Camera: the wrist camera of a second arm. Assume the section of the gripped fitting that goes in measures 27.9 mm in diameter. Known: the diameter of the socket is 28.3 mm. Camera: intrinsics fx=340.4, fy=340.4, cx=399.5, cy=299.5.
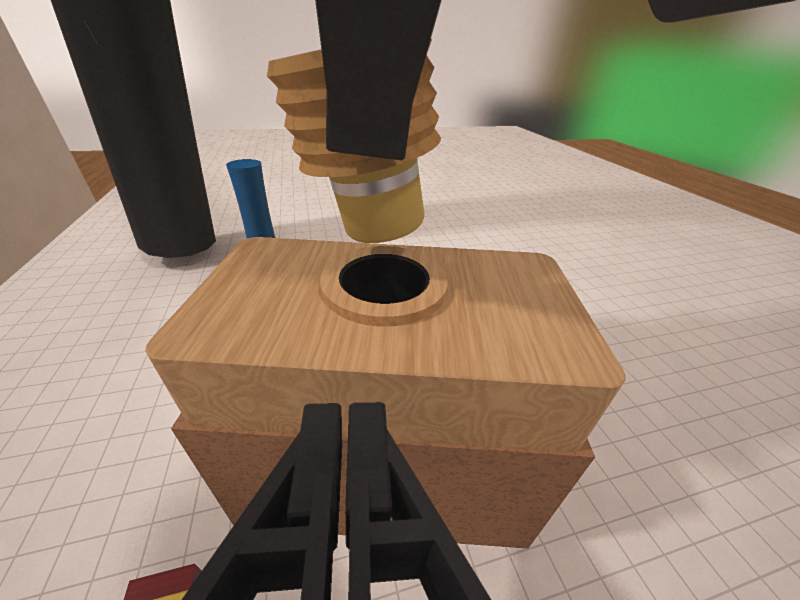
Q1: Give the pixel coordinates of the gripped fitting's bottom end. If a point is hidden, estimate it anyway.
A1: (385, 223)

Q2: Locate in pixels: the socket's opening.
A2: (384, 276)

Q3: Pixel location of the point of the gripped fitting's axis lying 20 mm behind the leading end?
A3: (372, 165)

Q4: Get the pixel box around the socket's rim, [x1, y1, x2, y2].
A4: [341, 255, 426, 301]

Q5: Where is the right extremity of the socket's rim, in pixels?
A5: (426, 276)

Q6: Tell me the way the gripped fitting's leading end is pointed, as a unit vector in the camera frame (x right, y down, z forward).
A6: [0.17, 0.77, 0.61]

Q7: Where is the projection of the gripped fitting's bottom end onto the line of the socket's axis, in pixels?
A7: (384, 243)

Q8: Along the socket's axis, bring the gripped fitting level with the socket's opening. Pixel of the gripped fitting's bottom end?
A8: (384, 254)

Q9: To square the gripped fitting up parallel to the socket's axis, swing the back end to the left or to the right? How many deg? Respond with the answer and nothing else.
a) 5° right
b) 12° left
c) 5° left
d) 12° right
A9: d

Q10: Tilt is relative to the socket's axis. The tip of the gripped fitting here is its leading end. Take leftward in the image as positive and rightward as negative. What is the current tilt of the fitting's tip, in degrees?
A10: -12°

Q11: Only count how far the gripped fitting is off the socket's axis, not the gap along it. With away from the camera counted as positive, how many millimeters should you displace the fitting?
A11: -14.6 mm

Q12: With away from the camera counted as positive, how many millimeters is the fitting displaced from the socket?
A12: 14.6 mm

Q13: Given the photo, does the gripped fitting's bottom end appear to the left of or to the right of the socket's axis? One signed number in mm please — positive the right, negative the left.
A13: 0.1
